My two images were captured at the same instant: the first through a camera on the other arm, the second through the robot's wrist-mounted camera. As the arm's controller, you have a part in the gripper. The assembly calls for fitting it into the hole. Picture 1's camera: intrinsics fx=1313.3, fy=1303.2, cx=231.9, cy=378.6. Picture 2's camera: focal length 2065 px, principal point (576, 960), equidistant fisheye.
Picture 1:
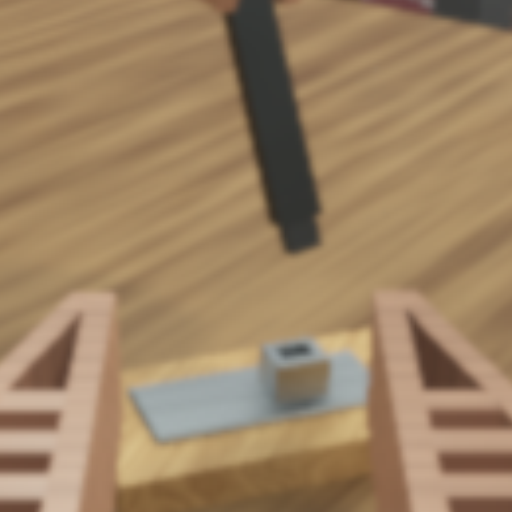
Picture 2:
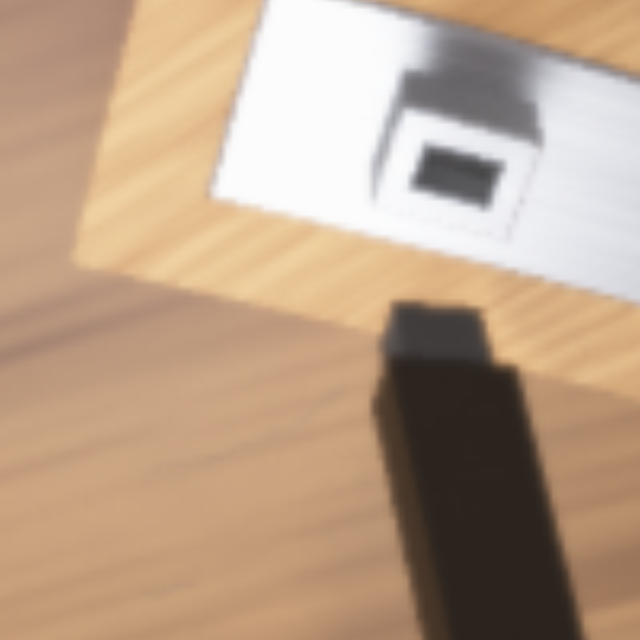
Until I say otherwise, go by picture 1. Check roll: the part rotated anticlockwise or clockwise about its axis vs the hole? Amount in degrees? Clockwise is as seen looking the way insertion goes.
anticlockwise, 4°
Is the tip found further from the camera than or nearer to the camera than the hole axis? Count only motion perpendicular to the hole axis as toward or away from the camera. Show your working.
Picture 1: tip at (303, 248), hole at (294, 351)
Picture 2: tip at (429, 324), hole at (456, 176)
Let g be the gap along the axis, d the offset away from picture 1's camera, and s the offset to the right in picture 1
s ≈ 0.7 mm
In picture 1 it looks 21.2 mm out along the axis: 0.87 g + 0.49 d = 21.2
In picture 2 it looks -3.1 mm across the axis (right is positive): -0.73 d - 0.69 s = -3.1
Solving: g = 22.3 mm, d = 3.6 mm
Answer: further
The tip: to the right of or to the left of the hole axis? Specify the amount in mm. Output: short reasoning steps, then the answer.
Tip at (303, 248), hole at (294, 351)
Gap along the axis ≈ 22.4 mm
Pushed straight in, it lands at (298, 342)
Its miss has a component of 3.4 px to the right
Scale that way ≈ 4.69 px/mm
Offset = 3.4 / 4.69 = 0.7 mm
Answer: right, 0.7 mm
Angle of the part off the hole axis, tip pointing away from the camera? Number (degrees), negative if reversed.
-6
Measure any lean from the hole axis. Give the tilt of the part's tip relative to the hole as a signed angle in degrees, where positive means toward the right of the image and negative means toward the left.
+15°
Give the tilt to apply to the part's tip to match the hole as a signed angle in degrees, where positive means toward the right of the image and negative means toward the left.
-15°
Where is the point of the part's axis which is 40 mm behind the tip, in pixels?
(259, 58)
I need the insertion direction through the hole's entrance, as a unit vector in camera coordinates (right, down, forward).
[-0.01, 0.86, 0.51]
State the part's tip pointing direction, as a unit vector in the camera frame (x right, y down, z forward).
[0.23, 0.89, 0.40]
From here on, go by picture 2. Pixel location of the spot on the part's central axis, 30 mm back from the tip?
(500, 624)
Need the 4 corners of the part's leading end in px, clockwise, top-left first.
(391, 298), (481, 305), (466, 348), (377, 342)
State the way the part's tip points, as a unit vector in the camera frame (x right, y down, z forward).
[-0.20, -0.85, 0.48]
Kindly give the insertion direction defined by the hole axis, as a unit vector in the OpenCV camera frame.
[-0.09, -0.72, 0.69]
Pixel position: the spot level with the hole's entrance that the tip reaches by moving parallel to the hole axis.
(421, 200)
